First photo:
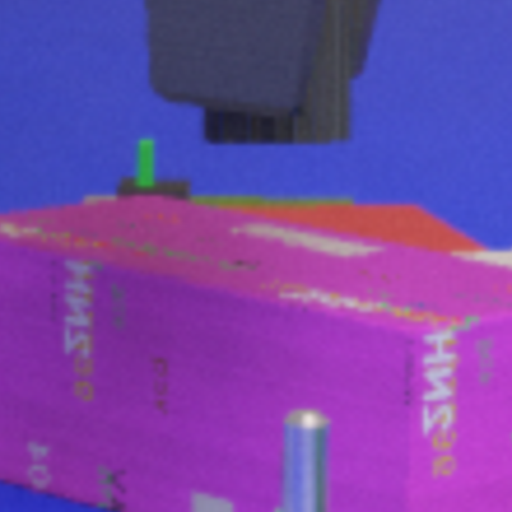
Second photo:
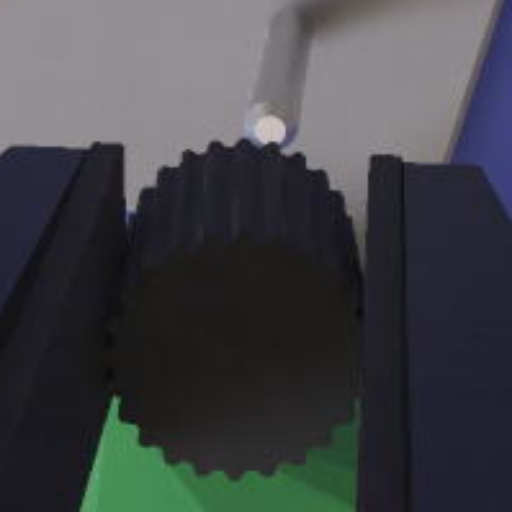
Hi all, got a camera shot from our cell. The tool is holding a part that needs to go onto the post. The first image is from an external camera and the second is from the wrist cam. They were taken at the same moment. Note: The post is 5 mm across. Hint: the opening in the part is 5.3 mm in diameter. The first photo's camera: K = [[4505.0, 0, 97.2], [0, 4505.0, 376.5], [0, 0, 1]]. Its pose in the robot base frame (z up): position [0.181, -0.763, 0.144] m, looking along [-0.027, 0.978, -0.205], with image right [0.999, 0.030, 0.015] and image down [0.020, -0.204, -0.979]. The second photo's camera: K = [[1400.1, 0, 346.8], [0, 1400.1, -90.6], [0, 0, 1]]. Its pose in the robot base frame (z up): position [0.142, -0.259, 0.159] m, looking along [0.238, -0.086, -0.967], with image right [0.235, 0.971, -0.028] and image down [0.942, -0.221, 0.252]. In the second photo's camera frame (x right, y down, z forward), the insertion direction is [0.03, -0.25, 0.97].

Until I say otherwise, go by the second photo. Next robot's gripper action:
Tilt the part's rear end 4.9° left and 4.2° away from the camera, pivoting on its leading end. Shift the part 4.1 mm away from the camera. Then push it straight on.
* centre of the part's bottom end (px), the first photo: (276, 141)
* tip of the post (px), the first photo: (306, 412)
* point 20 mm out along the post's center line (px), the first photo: (311, 231)
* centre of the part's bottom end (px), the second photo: (240, 246)
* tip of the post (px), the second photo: (270, 130)
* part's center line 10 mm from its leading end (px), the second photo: (239, 314)
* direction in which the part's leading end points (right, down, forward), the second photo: [-0.07, -0.20, 0.98]
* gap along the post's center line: 29.6 mm
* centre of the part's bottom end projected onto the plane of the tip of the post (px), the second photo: (273, 88)
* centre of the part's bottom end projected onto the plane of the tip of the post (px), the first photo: (270, 408)
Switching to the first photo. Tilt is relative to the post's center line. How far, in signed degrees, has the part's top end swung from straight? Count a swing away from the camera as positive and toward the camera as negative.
+6.2°
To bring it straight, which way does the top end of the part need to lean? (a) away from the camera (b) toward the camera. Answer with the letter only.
b
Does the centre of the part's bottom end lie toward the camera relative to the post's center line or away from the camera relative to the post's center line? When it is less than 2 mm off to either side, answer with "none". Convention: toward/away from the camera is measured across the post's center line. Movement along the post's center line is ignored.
none
